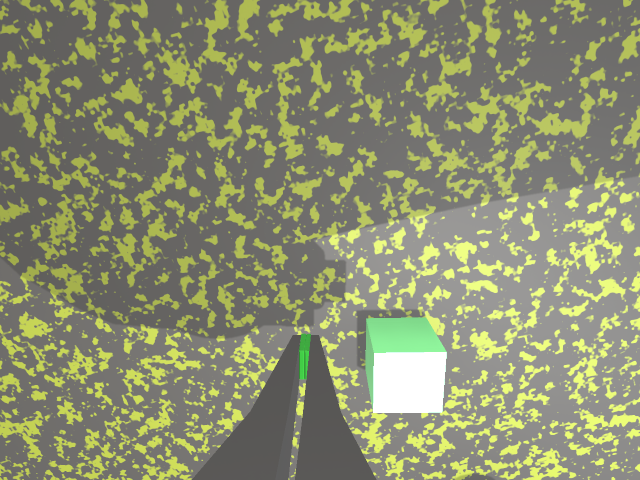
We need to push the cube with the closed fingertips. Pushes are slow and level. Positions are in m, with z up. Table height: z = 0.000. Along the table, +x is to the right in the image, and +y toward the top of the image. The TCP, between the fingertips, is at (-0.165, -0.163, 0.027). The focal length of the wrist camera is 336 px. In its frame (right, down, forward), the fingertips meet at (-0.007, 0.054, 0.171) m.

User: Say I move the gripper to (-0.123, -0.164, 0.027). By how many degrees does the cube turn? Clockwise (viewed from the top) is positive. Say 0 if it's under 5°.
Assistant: 19

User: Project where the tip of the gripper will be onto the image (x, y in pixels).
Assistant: (391, 349)

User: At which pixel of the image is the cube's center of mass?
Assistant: (401, 362)

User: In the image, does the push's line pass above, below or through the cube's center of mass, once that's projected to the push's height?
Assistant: Above it
